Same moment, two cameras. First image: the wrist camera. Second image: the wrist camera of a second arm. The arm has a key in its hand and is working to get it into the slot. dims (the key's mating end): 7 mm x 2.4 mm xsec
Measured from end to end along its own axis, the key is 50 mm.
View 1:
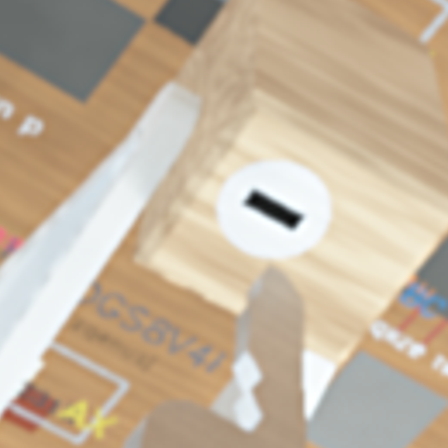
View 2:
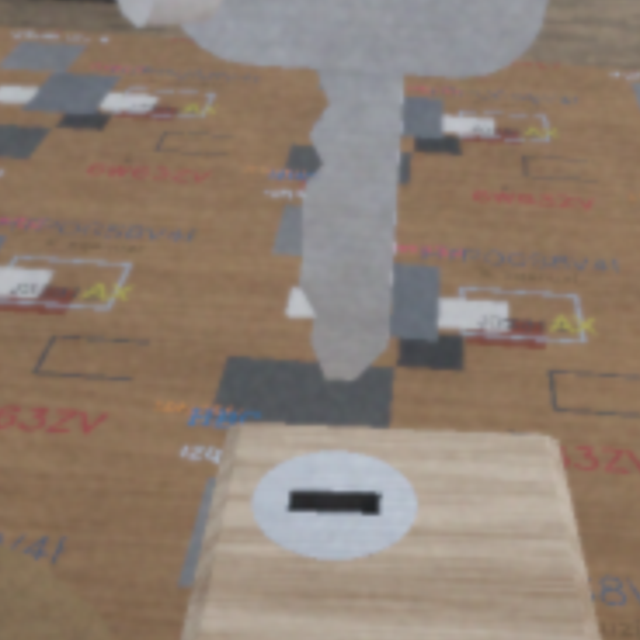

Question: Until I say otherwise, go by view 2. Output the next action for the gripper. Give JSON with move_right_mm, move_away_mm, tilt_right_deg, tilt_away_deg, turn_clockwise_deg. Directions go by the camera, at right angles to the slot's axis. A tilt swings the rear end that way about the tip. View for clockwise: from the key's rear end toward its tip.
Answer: {"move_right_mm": 0.0, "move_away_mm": 0.0, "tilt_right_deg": 0, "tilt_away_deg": 0, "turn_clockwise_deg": -3}
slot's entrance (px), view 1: [273, 209]
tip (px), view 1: [271, 276]
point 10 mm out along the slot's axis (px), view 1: [272, 264]
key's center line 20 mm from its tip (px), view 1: [266, 418]
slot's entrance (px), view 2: [335, 502]
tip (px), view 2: [340, 370]
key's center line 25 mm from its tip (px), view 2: [354, 58]
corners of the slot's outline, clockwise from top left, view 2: [289, 489], [381, 492], [381, 515], [286, 512]
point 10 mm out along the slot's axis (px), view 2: [340, 392]
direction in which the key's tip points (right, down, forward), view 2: [-0.06, 0.96, 0.29]
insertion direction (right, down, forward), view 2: [-0.06, 0.96, 0.29]
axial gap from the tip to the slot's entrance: 11.9 mm
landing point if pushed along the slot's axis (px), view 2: [334, 502]
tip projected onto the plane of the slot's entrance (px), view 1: [273, 209]
